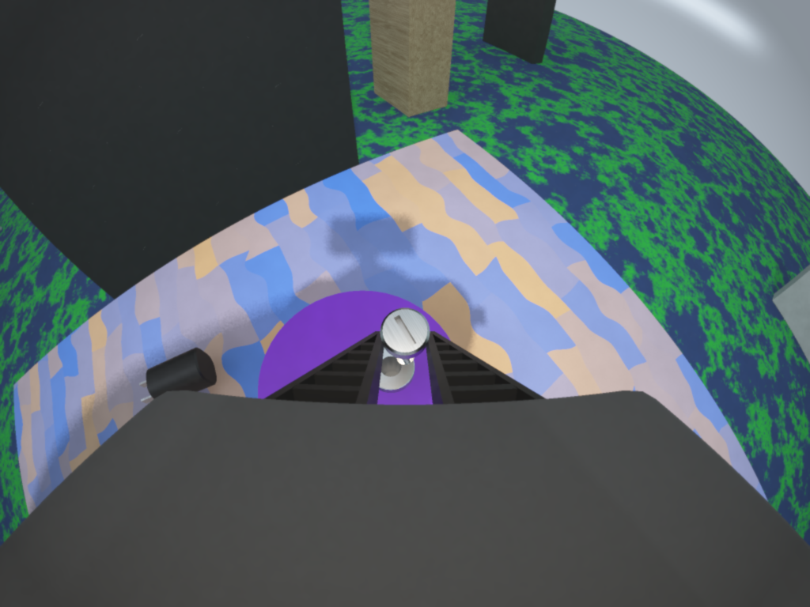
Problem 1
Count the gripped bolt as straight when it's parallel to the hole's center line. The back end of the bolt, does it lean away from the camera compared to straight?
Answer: No

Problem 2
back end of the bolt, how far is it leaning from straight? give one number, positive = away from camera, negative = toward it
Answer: -8°

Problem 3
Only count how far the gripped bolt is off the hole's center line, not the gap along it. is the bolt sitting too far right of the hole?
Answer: yes

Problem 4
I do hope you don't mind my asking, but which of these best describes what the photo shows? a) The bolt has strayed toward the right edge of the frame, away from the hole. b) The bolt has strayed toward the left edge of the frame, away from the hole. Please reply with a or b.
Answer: a

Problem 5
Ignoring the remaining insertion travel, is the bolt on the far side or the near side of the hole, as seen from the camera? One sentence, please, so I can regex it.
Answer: It is on the far side.

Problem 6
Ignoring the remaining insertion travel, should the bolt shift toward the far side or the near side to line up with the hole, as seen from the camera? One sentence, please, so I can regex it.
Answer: It should shift toward the near side.

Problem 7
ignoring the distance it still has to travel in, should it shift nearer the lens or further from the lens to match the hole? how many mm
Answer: nearer the lens, 4.6 mm
